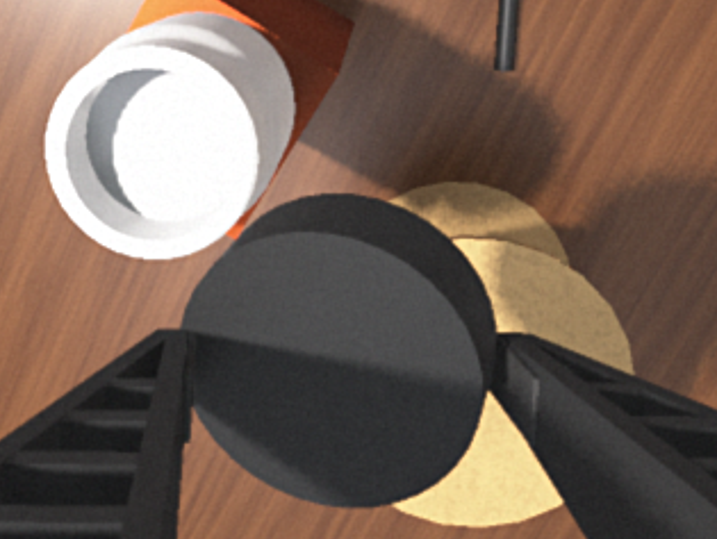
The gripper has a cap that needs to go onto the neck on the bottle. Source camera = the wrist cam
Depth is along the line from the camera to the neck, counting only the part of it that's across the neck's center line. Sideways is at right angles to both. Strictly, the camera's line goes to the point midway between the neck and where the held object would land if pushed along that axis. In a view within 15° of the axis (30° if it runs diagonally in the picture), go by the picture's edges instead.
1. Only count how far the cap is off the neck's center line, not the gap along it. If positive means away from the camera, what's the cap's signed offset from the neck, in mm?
+4.6 mm
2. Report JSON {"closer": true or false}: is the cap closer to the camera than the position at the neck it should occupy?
{"closer": false}
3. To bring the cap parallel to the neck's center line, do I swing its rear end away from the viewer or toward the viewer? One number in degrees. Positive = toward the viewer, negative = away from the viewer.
12
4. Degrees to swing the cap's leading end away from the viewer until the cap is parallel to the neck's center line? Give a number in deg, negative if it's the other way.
12
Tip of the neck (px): (149, 156)
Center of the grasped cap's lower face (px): (350, 327)
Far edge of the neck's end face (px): (112, 246)
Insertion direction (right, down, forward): [0.15, -0.27, 0.95]
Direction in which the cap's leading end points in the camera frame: [0.35, -0.38, 0.86]
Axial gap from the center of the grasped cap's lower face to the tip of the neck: 0.0233 m
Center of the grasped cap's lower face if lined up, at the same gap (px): (116, 188)
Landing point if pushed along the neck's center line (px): (354, 278)
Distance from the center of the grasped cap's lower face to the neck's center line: 0.0404 m
